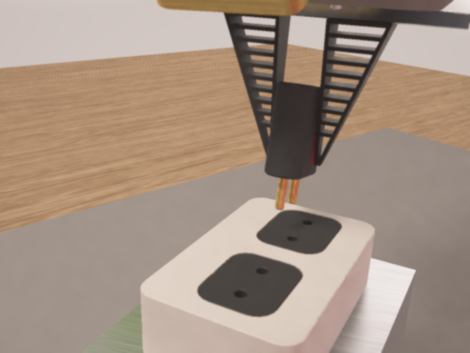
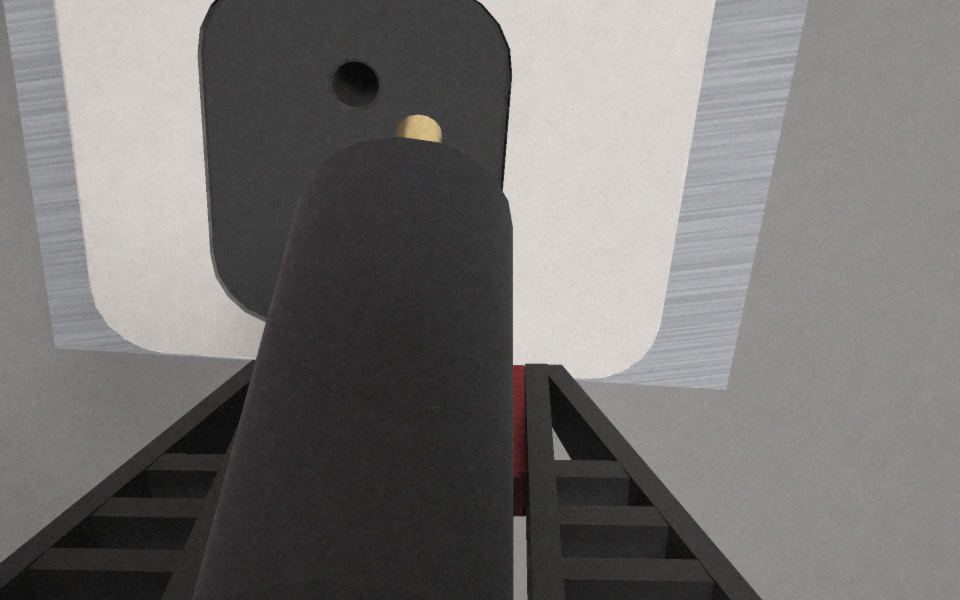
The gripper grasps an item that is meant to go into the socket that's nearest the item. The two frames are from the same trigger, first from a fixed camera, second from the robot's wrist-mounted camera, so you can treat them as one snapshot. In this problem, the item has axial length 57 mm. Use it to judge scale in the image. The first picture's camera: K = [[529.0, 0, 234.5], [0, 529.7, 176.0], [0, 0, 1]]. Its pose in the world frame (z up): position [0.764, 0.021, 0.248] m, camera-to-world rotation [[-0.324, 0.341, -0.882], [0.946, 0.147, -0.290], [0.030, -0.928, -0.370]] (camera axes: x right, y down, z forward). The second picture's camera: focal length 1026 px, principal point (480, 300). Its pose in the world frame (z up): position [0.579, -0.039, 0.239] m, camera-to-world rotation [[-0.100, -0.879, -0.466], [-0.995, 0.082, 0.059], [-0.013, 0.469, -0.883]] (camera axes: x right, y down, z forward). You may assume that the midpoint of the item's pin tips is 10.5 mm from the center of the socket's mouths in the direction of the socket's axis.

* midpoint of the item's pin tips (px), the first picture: (285, 206)
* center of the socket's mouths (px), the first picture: (300, 230)
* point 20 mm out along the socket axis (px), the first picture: (303, 191)
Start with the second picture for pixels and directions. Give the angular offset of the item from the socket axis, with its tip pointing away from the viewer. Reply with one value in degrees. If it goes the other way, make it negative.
-13
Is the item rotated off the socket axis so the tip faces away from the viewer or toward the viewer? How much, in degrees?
13 deg toward
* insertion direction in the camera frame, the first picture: [-0.03, 0.93, 0.37]
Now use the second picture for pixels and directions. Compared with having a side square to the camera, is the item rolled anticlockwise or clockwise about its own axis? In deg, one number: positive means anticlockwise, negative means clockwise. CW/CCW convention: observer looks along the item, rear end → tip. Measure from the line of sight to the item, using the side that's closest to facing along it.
7
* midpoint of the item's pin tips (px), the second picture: (423, 211)
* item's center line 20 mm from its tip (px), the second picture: (408, 348)
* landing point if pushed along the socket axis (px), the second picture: (429, 174)
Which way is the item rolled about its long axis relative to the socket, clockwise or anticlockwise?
anticlockwise
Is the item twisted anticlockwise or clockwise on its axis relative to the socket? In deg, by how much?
4 deg anticlockwise
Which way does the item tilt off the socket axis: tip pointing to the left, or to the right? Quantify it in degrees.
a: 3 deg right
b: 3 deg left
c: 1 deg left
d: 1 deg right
b
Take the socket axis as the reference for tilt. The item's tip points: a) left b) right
a
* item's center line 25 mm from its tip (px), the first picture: (293, 154)
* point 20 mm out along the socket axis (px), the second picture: (328, 245)
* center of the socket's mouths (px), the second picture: (354, 169)
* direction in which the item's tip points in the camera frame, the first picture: [-0.14, 0.98, 0.17]
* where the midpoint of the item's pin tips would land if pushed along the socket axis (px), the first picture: (284, 225)
